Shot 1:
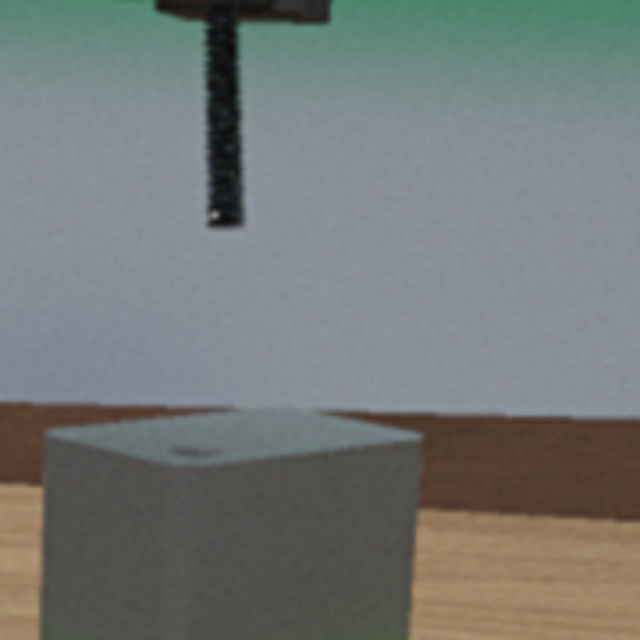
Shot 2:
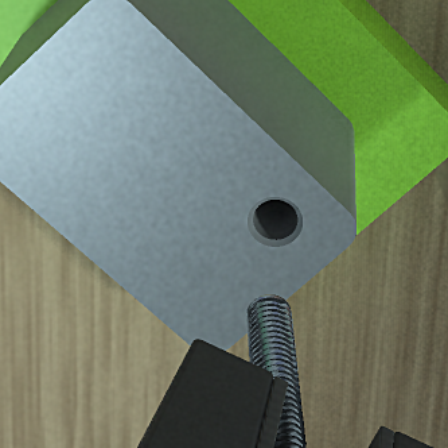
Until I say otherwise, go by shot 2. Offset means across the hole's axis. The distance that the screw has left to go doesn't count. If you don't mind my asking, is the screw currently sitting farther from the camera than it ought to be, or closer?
closer
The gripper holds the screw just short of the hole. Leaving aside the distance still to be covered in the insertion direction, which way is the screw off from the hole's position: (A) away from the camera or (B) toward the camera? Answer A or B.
B
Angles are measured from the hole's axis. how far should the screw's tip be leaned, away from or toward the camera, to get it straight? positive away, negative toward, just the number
+3°
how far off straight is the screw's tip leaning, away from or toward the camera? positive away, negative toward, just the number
-3°
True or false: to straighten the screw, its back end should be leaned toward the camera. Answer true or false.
true
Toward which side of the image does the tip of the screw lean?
Left
